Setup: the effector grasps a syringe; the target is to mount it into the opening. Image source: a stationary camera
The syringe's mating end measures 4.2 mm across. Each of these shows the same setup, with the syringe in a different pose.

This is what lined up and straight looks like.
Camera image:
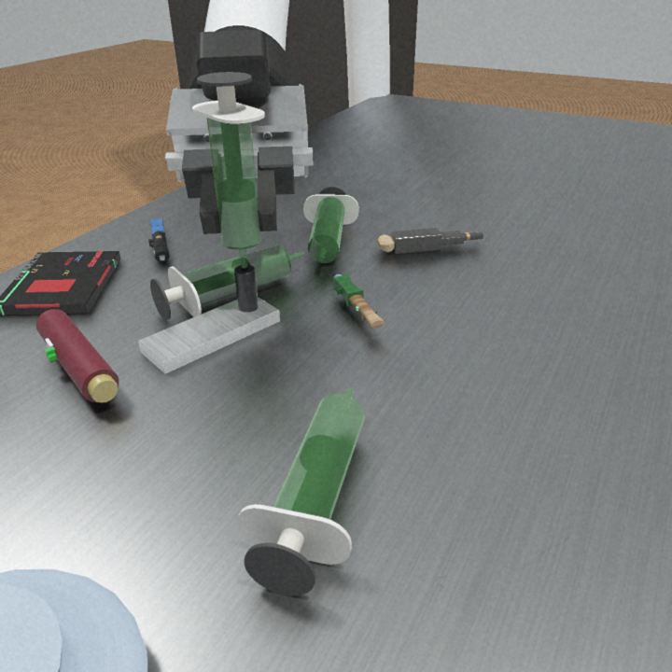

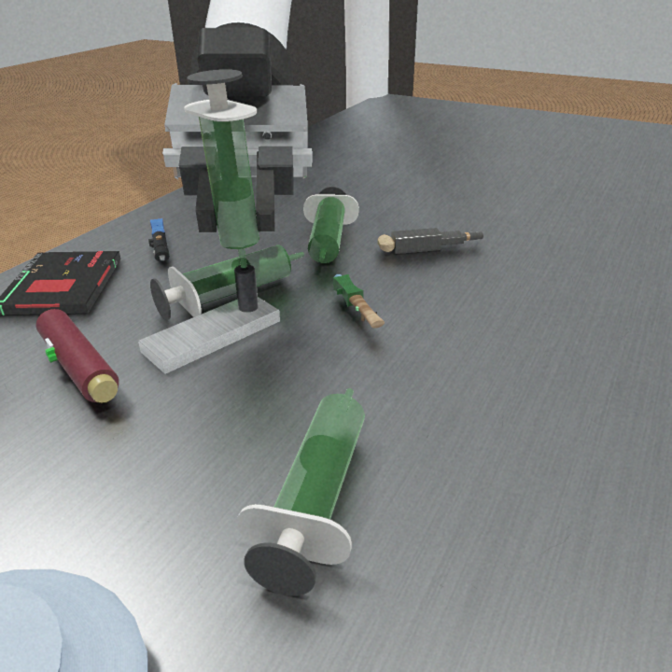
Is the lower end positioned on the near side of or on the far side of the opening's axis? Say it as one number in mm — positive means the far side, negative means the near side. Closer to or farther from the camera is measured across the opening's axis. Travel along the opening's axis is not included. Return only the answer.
-3.2
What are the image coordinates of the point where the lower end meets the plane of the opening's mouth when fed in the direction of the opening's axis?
(244, 271)
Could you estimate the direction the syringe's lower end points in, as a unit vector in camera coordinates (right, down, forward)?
[0.05, 0.83, 0.55]

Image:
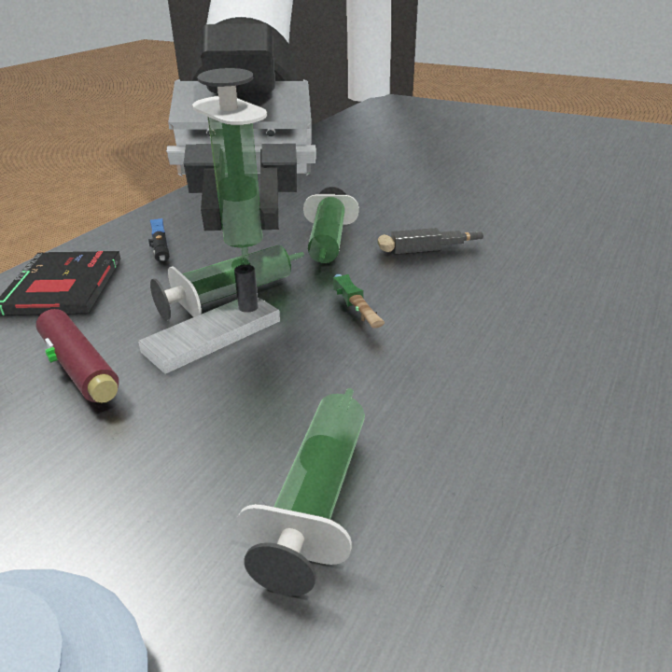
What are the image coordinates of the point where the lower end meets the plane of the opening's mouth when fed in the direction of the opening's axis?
(246, 268)
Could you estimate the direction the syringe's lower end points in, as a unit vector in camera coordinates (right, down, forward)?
[0.01, 0.80, 0.61]

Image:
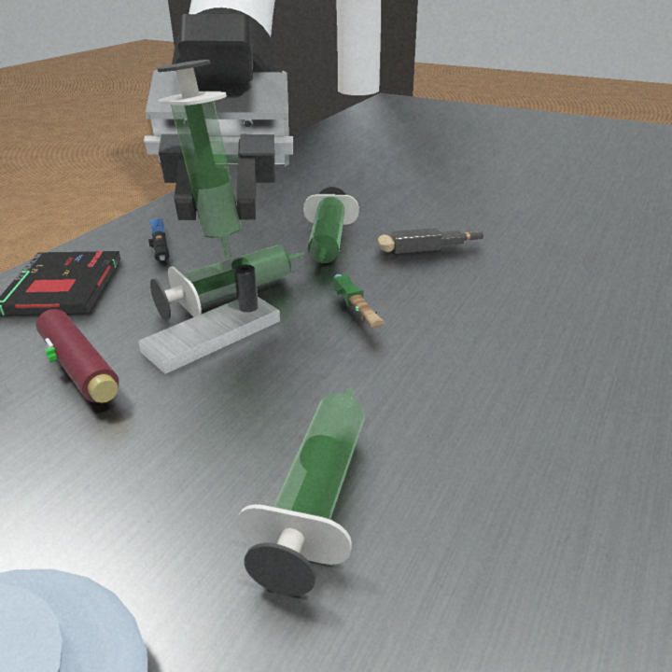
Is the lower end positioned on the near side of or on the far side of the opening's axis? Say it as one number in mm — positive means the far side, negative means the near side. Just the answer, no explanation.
2.1
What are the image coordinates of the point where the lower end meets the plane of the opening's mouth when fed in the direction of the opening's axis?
(229, 268)
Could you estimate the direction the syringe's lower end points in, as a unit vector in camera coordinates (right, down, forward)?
[0.13, 0.87, 0.48]

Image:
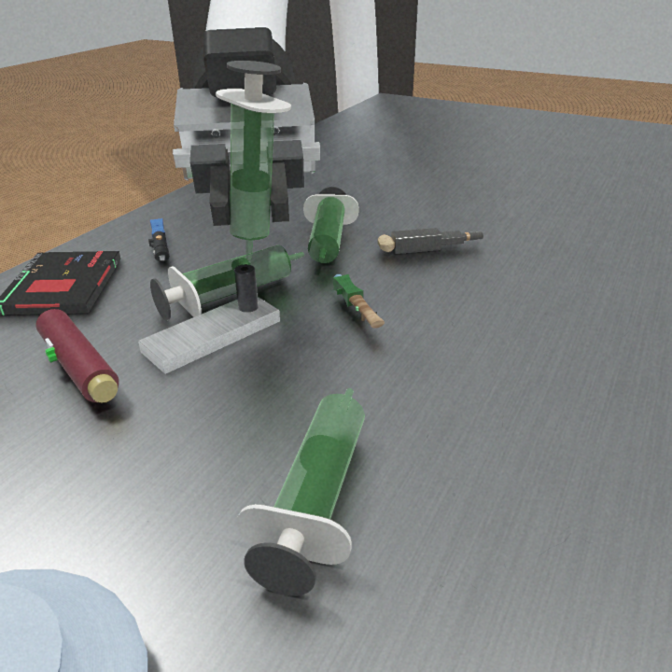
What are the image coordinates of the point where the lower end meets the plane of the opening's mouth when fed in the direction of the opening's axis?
(249, 268)
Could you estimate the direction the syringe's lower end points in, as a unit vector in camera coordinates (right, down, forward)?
[-0.10, 0.84, 0.53]

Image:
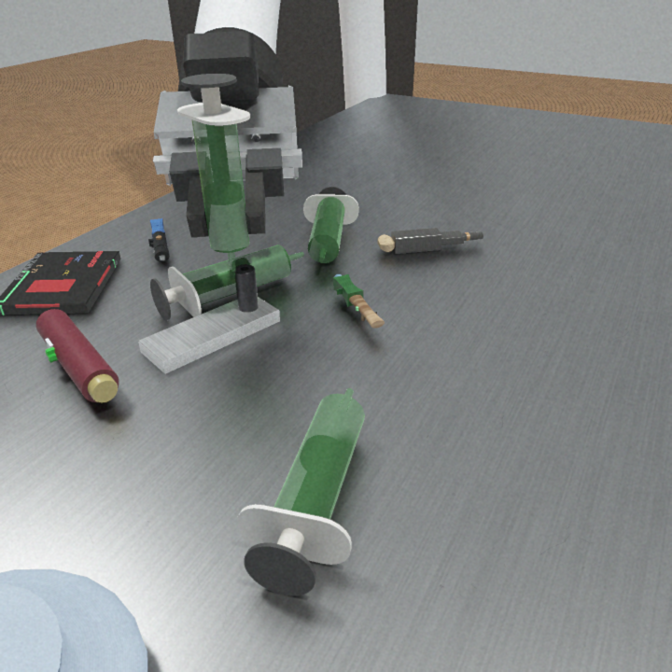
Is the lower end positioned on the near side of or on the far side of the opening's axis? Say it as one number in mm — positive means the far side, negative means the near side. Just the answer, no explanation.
-3.1
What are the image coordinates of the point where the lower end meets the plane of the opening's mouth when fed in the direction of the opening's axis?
(233, 272)
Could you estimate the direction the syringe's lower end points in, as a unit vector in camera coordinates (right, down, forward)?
[0.02, 0.83, 0.55]

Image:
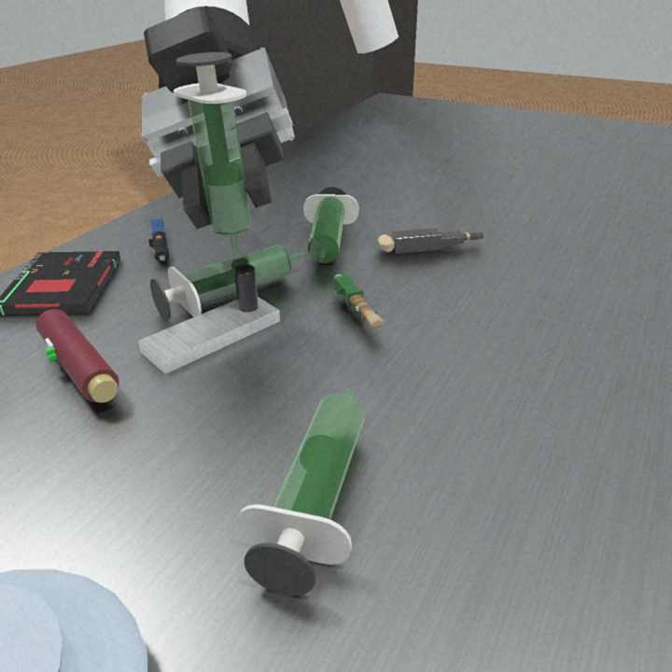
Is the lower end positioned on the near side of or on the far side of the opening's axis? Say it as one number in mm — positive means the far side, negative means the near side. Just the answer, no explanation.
-0.2
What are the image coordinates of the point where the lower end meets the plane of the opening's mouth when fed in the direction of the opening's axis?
(237, 269)
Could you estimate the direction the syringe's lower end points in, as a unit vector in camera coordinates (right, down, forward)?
[0.06, 0.83, 0.56]
